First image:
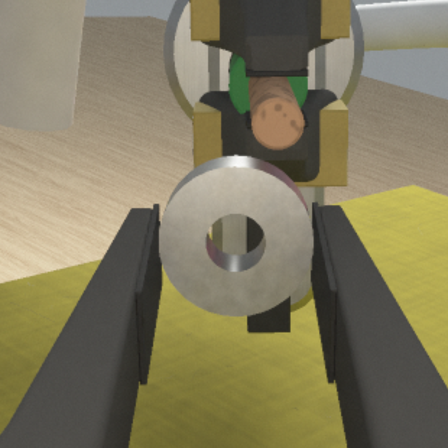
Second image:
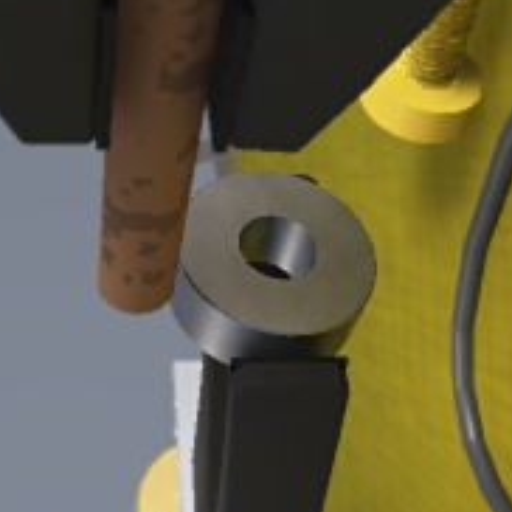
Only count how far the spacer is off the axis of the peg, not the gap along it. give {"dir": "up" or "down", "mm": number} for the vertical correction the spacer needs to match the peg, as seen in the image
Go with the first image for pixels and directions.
{"dir": "up", "mm": 16.2}
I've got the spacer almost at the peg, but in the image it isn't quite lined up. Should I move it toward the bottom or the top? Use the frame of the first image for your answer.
top
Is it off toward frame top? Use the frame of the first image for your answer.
No
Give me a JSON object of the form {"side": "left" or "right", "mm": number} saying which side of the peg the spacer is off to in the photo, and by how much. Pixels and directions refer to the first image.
{"side": "left", "mm": 6.2}
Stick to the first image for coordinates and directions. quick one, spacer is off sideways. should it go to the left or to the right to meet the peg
to the right
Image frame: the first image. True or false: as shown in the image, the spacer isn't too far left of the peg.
False
